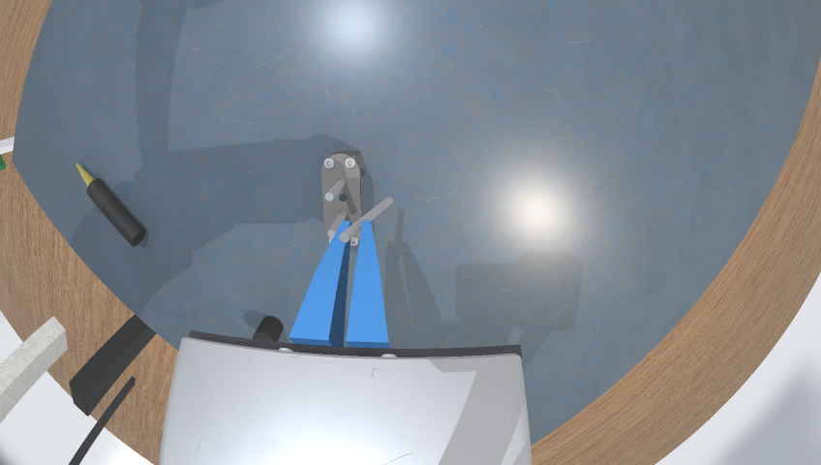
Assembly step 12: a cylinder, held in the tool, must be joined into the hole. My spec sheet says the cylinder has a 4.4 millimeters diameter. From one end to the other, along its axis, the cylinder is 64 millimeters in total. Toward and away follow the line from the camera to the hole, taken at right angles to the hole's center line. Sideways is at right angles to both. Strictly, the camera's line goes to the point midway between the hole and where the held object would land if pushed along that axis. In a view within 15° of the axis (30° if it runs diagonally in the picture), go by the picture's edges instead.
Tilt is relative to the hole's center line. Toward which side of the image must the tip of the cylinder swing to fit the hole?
Left

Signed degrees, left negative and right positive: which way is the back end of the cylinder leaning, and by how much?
-13°

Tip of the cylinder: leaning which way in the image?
Right

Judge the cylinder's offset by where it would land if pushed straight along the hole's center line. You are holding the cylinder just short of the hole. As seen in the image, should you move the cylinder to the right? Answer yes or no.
No
